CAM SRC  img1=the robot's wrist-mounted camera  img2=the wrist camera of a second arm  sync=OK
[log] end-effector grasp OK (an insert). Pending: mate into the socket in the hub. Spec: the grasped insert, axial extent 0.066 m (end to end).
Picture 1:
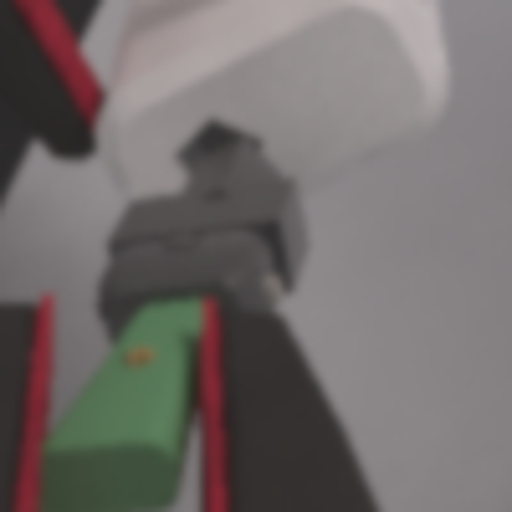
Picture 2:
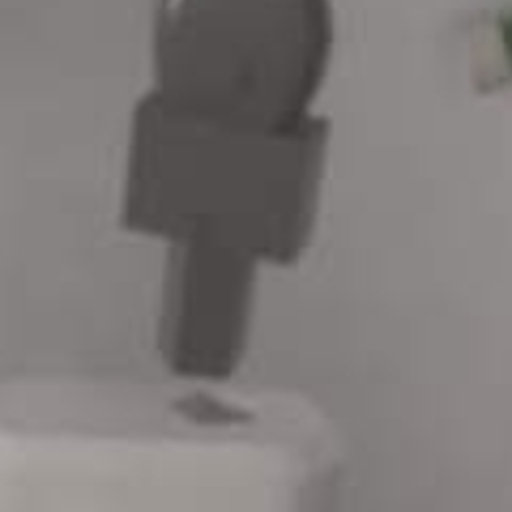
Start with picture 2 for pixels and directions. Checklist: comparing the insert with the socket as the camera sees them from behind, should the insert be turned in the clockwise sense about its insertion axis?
No
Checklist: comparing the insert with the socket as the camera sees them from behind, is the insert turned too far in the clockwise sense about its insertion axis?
Yes
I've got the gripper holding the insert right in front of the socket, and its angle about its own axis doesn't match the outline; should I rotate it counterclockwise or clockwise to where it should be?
Rotate it 18° counterclockwise.
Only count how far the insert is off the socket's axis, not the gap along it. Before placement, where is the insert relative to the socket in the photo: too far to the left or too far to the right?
It's too far to the left.
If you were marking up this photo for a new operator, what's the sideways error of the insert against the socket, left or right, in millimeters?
Left, 1.9 mm
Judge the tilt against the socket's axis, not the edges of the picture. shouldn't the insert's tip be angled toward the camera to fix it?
yes
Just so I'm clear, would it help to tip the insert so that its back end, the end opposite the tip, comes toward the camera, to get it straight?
No
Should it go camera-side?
Yes.
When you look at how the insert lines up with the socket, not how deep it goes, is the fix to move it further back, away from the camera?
No
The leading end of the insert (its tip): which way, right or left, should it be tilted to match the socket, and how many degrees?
Right, 4°
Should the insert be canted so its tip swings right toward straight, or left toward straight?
Right
